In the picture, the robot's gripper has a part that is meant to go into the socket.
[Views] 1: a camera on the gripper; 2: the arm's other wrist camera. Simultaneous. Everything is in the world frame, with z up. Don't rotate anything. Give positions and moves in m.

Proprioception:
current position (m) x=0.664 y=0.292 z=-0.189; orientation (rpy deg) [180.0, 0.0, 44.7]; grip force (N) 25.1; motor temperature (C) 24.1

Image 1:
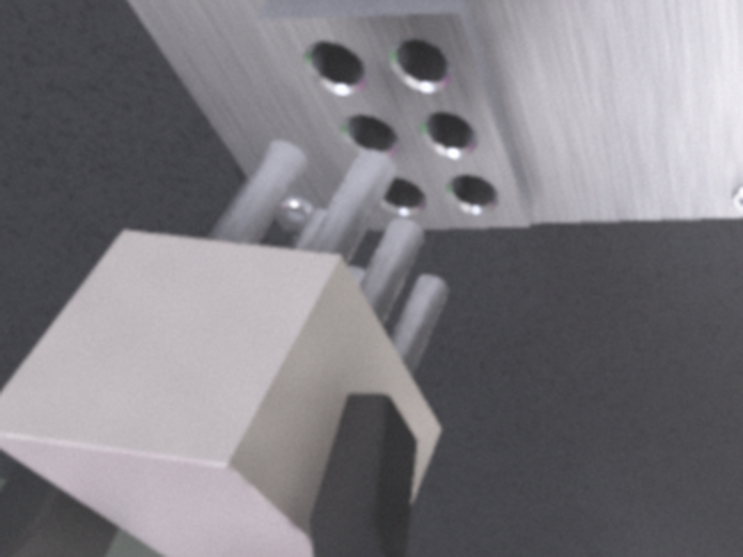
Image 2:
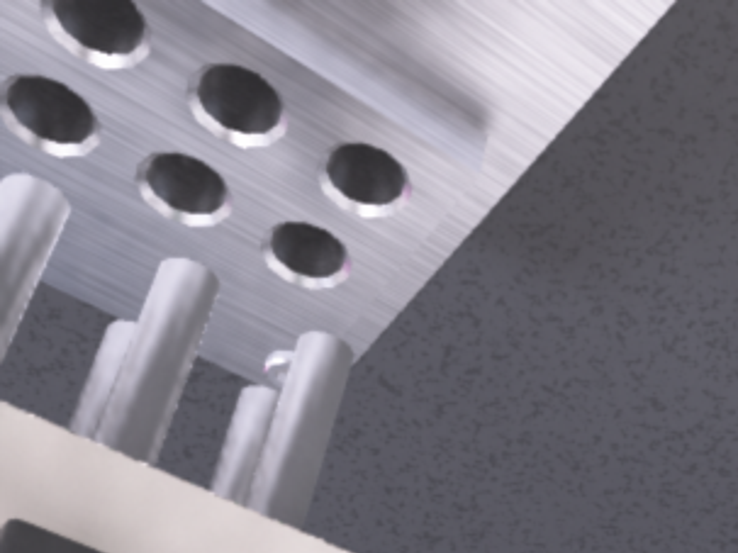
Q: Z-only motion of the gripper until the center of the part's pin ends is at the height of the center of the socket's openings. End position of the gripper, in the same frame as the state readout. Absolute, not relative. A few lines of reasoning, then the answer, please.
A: Now at x=0.664 y=0.292 z=-0.189
Move by x=0.000 y=0.000 z=-0.017
x: 0.664 + 0.000 = 0.664
y: 0.292 + 0.000 = 0.292
z: -0.189 - 0.017 = -0.206
=> x=0.664 y=0.292 z=-0.206
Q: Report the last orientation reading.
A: [180.0, 0.0, 44.7]
